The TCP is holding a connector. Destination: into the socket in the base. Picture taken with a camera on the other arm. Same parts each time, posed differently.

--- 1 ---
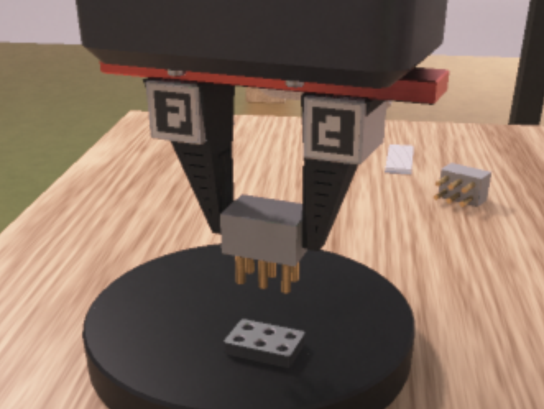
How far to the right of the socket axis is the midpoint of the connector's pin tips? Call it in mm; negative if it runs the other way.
1
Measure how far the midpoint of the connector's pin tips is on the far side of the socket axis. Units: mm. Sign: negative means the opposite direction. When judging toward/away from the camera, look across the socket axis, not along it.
3
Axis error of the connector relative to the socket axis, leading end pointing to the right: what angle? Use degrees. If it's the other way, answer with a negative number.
0
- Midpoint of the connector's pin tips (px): [267, 280]

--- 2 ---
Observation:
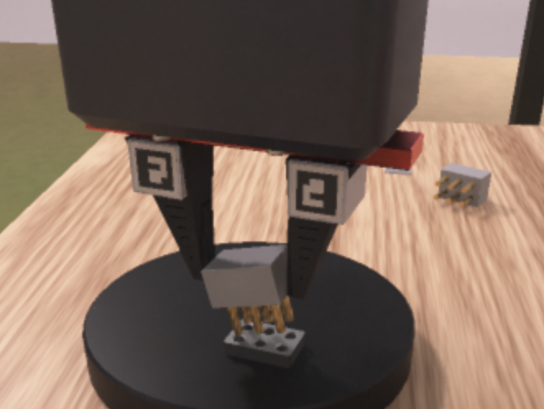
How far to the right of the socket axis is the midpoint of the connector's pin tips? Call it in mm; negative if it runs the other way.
0
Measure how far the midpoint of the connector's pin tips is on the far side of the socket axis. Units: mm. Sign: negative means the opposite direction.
0
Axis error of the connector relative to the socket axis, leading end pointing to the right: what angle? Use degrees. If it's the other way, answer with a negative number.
14
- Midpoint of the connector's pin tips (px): [264, 326]

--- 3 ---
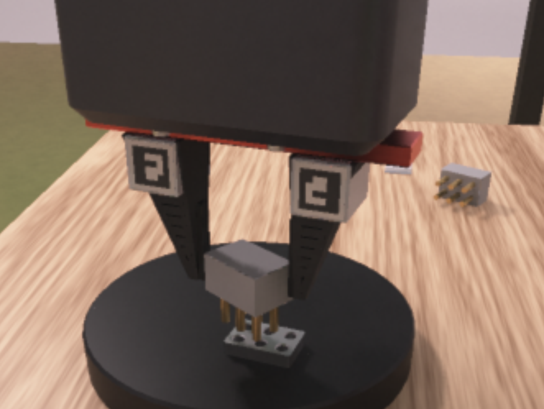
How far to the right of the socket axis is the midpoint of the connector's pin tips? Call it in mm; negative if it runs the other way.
-5
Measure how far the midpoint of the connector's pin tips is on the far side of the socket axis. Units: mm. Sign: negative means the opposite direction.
1
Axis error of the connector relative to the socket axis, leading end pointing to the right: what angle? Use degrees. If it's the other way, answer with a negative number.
0
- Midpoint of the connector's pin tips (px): [249, 325]

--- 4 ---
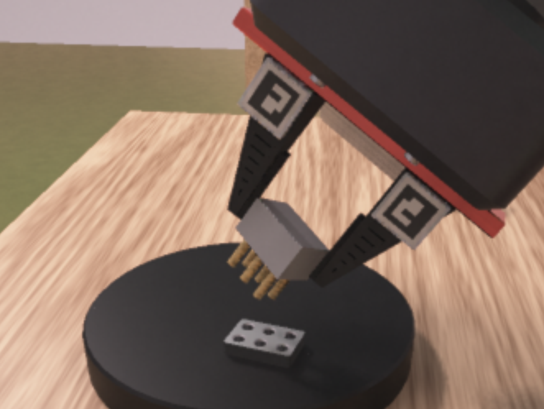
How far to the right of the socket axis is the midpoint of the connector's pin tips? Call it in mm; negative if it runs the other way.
-4
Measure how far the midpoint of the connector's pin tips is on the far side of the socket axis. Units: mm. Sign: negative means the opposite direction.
11
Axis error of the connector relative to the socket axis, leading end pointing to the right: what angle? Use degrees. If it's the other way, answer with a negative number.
-34
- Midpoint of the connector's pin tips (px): [251, 280]

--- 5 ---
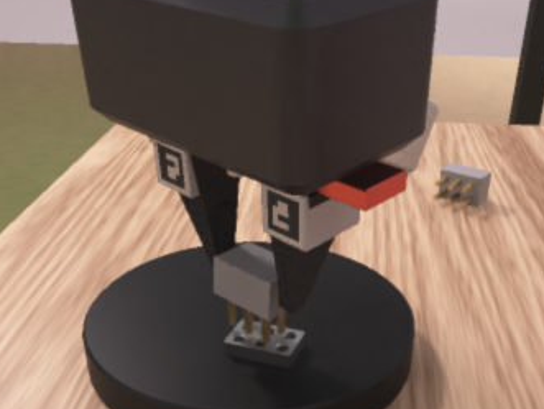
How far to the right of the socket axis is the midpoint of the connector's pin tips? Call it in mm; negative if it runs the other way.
-3
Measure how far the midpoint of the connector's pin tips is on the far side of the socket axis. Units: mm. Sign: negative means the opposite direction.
3
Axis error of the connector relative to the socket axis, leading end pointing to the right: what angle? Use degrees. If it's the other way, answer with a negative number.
-3
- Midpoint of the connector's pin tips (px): [256, 327]

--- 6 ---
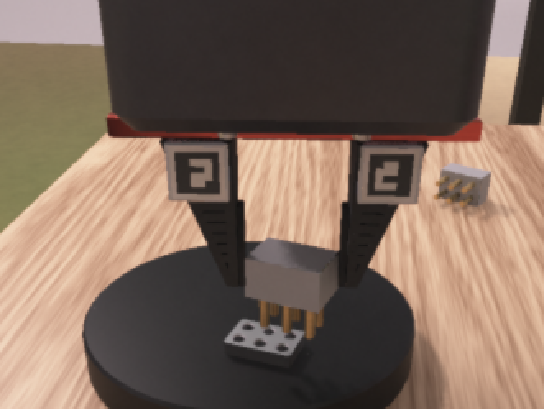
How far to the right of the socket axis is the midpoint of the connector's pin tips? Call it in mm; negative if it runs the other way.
9
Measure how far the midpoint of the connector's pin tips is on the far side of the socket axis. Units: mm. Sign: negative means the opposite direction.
-8
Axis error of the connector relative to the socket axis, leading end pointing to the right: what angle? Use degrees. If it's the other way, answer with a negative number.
0
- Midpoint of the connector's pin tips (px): [291, 324]

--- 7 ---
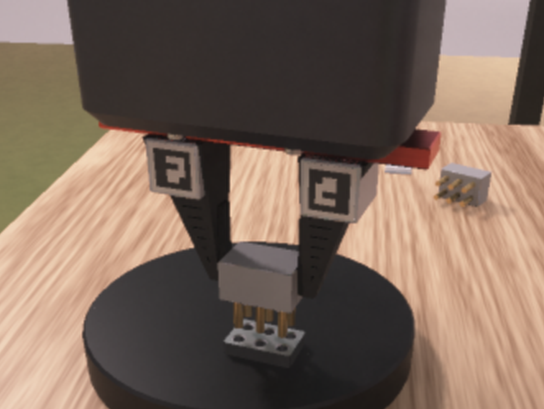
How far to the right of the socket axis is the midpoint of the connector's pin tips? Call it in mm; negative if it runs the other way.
0
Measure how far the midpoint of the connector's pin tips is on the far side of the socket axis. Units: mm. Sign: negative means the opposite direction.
0
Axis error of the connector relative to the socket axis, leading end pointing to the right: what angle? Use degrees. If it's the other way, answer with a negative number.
0
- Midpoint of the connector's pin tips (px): [264, 325]

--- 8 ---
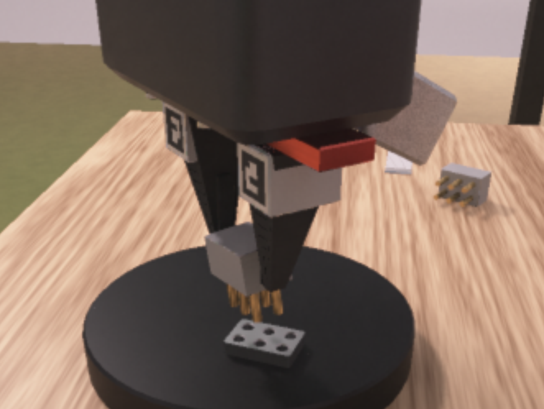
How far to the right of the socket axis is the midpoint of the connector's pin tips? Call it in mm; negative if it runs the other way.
-3
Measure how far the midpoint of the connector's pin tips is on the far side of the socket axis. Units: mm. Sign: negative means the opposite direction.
0
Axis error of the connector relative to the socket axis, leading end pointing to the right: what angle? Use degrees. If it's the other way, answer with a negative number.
8
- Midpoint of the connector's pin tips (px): [256, 308]
